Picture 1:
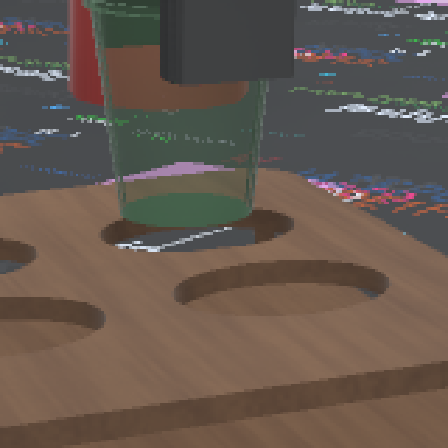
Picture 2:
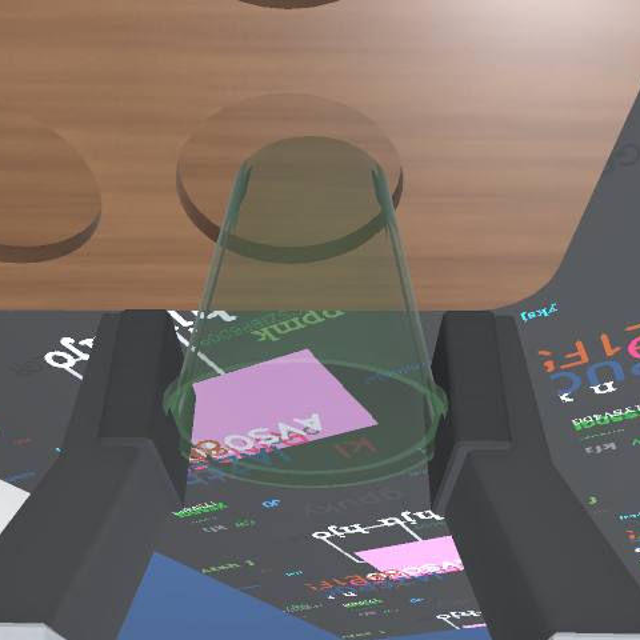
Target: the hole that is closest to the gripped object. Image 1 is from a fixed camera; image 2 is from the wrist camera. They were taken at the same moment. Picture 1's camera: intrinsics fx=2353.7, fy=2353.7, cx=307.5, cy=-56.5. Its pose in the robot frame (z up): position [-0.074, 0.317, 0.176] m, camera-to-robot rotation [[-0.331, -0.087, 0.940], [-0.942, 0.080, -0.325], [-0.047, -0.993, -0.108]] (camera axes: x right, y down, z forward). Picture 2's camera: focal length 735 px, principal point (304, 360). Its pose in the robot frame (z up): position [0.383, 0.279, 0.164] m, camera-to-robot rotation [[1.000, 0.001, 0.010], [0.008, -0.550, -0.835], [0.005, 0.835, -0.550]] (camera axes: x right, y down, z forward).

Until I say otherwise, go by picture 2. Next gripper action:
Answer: It's lined up and straight, so slide it straight in.
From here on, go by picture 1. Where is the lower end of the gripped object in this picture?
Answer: (186, 211)
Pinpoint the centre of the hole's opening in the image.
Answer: (197, 228)
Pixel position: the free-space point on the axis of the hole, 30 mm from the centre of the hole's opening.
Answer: (189, 83)
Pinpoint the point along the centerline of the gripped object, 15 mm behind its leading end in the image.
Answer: (185, 139)
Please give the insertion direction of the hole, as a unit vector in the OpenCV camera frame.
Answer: [0.05, 0.99, 0.11]
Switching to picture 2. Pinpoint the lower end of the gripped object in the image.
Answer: (310, 196)
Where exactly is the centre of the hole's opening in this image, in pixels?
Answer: (289, 189)
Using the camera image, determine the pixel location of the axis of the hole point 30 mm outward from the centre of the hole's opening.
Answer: (288, 326)
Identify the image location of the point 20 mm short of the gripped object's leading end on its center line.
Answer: (308, 289)
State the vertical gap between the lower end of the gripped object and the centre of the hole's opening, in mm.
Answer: 3 mm
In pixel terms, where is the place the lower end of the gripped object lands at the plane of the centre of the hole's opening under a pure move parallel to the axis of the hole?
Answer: (310, 185)
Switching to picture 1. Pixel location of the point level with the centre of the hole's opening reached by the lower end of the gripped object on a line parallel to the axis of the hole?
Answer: (187, 225)
